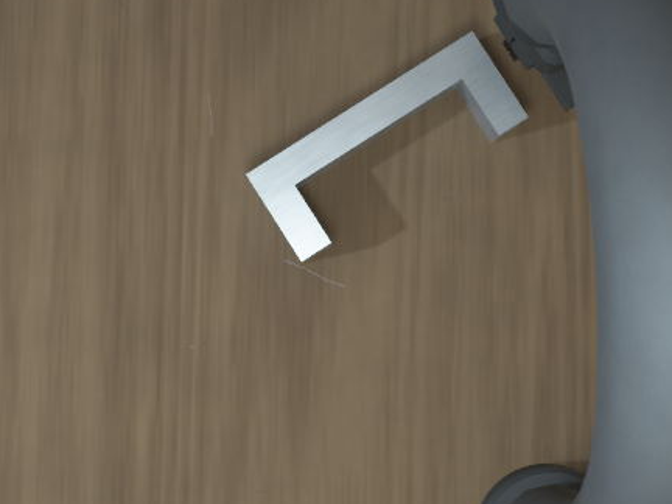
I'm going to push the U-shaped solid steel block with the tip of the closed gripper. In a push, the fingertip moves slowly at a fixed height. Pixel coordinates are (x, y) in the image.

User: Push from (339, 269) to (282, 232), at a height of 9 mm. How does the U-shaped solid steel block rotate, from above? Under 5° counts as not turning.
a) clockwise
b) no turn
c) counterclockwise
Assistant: a

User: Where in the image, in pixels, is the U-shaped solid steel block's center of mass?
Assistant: (377, 135)

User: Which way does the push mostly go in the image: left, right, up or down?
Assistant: left
